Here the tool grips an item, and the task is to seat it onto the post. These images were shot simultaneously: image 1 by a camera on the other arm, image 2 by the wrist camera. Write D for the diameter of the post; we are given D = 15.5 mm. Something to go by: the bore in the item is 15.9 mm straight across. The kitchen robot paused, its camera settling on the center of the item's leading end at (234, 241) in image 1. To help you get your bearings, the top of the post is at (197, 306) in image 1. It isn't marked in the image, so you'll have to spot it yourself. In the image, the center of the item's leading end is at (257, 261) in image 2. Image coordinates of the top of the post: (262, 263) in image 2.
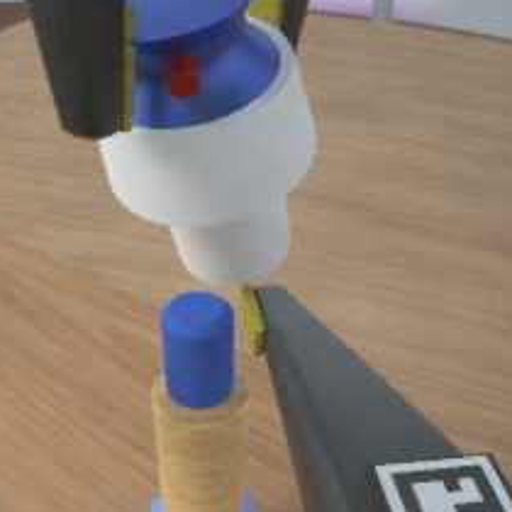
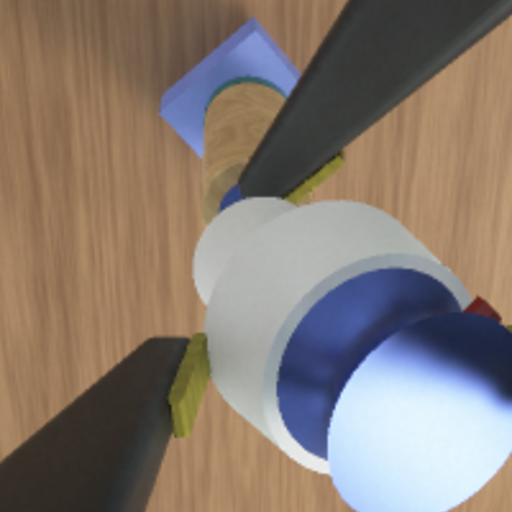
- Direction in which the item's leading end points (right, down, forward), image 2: [-0.49, -0.41, 0.77]
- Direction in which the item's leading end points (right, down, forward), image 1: [0.27, 0.56, 0.79]
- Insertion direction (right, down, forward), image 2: [-0.16, -0.50, 0.85]
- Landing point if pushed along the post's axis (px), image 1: (234, 319)
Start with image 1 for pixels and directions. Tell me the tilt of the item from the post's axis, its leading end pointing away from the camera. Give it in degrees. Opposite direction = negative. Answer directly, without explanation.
18
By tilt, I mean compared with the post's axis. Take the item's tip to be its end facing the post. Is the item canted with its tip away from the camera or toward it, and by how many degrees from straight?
Tip away from the camera, 18°
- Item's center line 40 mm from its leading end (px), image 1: (188, 68)
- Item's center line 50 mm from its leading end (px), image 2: (417, 405)
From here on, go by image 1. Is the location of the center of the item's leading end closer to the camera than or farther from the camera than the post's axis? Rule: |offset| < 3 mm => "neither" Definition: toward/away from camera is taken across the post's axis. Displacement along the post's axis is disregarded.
Closer
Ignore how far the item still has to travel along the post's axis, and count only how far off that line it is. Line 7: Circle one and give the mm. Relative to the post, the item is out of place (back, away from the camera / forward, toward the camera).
Forward, toward the camera, 4.2 mm
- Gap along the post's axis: 18.4 mm
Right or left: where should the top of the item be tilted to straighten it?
right
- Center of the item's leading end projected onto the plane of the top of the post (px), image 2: (254, 217)
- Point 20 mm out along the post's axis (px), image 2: (267, 315)
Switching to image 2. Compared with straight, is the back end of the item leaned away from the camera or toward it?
Toward the camera
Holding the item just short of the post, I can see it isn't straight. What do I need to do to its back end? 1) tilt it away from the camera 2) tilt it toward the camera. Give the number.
1
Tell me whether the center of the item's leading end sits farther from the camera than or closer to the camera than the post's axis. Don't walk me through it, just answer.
Closer
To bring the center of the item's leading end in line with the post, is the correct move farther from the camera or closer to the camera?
Farther
